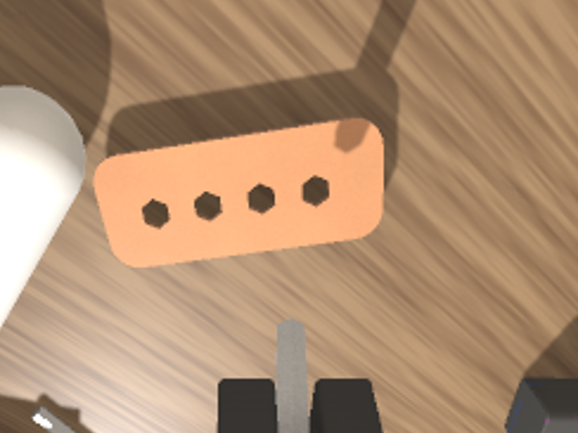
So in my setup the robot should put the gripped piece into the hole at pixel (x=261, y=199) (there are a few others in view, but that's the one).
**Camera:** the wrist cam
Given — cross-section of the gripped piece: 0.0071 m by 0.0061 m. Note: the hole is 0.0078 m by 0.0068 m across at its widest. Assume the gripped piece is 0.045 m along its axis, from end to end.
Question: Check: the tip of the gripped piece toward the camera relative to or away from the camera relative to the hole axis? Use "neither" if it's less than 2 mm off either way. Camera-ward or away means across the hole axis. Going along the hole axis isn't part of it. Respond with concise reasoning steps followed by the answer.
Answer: Tip at [290, 330], hole at [261, 199]
Gap along the axis ≈ 30.5 mm
Pushed straight in, it lands at [284, 276]
Its miss has a component of 79.6 px away from the camera
Scale that way ≈ 3.7 px/mm
Offset = 79.6 / 3.7 = 21.5 mm
Final answer: away

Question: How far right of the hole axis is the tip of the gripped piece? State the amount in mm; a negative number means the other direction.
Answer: 4.3

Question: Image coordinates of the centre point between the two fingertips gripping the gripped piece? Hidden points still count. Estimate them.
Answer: [289, 427]

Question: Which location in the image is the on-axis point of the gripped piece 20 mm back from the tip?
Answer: [290, 379]

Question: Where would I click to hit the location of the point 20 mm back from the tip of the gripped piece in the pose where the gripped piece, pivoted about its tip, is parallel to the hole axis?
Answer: [296, 378]

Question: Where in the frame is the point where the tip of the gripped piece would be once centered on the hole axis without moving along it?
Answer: [263, 242]
